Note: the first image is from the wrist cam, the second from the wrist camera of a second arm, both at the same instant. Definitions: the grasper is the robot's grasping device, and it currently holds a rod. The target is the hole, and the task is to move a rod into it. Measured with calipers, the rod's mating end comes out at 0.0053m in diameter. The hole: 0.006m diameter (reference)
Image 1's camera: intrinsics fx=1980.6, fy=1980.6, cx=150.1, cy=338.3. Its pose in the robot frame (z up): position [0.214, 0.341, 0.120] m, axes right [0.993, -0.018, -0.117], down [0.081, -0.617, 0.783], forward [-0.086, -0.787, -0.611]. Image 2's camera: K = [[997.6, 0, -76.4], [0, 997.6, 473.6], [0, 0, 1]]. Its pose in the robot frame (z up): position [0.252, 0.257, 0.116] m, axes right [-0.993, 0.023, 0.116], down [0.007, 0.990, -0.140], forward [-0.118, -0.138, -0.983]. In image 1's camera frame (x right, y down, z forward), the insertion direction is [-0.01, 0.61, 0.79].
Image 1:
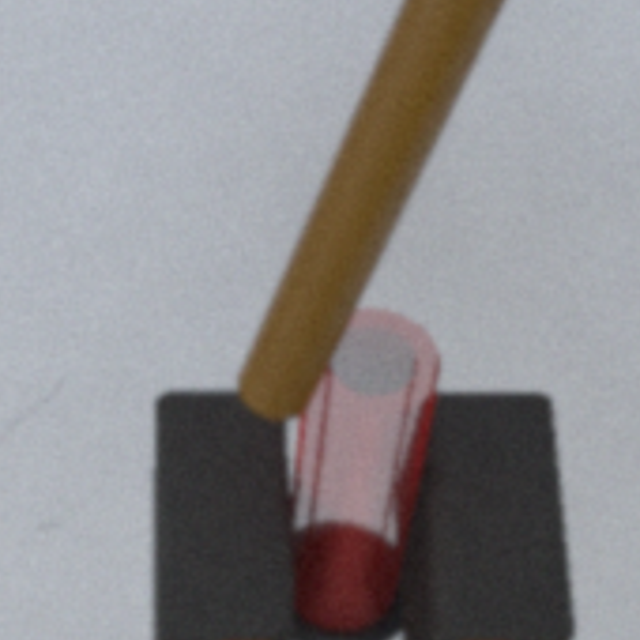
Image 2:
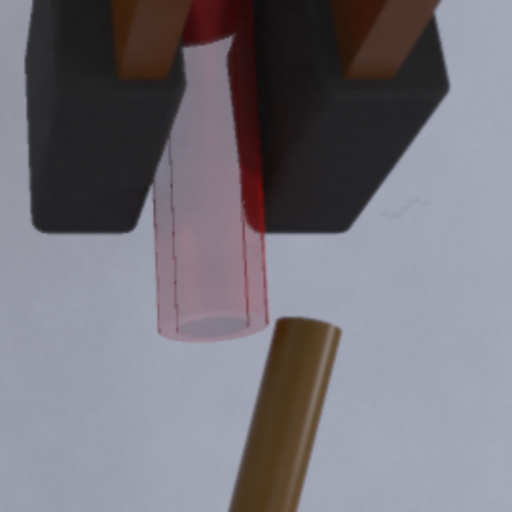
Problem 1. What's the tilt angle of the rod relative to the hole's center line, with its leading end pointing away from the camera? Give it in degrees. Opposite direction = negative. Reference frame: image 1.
-9
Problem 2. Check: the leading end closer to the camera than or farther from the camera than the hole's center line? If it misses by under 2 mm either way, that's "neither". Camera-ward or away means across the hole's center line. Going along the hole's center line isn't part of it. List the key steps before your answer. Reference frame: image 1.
Image 1: leading end at (273, 390), hole at (373, 360)
Image 2: leading end at (308, 326), hole at (212, 327)
Let g be the gap along the axis, d the offset away from image 1's camera, and s the offset to the right in image 1
s ≈ -6.4 mm
In image 1 it looks -3.0 mm out along the axis: 0.61 g + 0.79 d + 0.03 s = -3.0
In image 2 it looks 0.5 mm out along the axis: 0.96 g + 0.25 d - 0.12 s = 0.5
Solving: g = 0.8 mm, d = -4.2 mm
Final answer: closer
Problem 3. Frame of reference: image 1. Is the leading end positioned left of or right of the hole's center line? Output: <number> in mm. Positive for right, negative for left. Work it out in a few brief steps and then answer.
Leading end at (273, 390), hole at (373, 360)
Gap along the axis ≈ 0.9 mm
Pushed straight in, it lands at (273, 398)
Its miss has a component of 94.8 px left
Scale that way ≈ 14.76 px/mm
Offset = 94.8 / 14.76 = 6.4 mm
Final answer: -6.4
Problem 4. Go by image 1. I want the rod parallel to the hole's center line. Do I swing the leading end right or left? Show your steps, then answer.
Leading end at (273, 390)
30 mm back along its center line: (433, 43)
If it were straight, that would be at (303, 71)
The difference has a component of 126.2 px right
At about 17.97 px/mm, that's 126.2 / 17.97 = 7.0 mm
Its back end leans asin(7.0 / 30) = 13° that way, so its leading end points left
Final answer: right
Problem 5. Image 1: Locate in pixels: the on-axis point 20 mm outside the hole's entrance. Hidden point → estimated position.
(404, 162)
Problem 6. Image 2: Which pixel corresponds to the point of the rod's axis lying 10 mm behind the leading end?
(279, 443)
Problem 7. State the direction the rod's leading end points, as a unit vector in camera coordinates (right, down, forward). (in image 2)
[0.25, -0.97, 0.03]
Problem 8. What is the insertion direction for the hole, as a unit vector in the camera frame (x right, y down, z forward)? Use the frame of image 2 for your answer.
[0.00, -0.99, 0.15]
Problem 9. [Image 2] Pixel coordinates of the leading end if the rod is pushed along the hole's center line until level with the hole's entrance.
(308, 316)
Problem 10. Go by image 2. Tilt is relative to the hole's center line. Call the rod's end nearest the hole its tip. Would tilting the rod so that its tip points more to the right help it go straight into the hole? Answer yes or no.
no
